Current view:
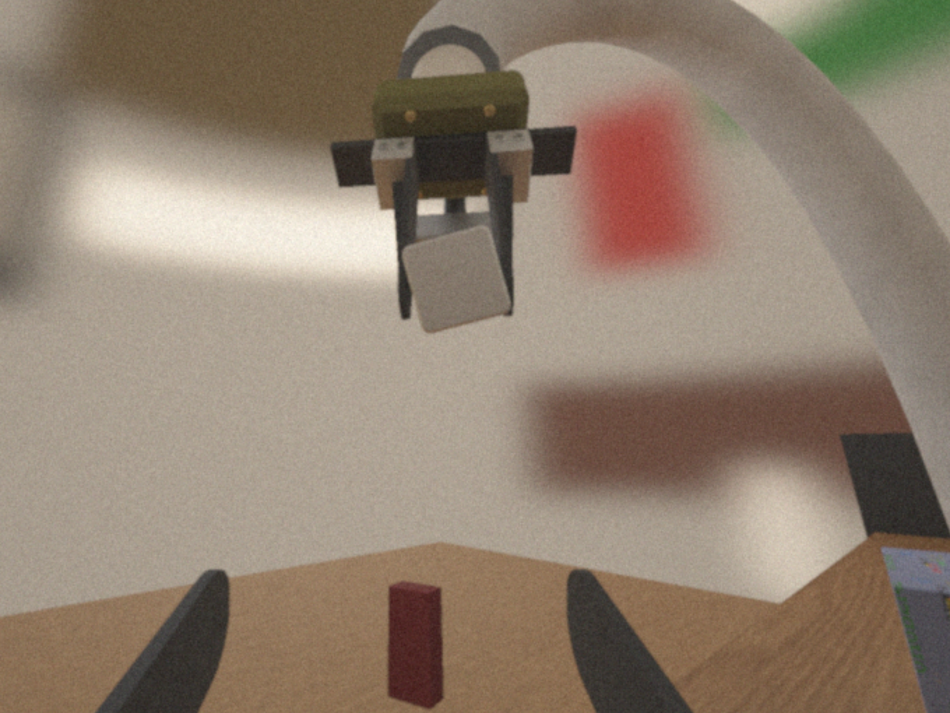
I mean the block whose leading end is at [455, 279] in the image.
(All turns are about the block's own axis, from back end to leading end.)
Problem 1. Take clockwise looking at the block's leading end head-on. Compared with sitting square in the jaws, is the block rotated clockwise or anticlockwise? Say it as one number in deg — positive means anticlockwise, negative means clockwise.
13

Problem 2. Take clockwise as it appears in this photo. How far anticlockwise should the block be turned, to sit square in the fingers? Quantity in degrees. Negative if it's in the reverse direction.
-13
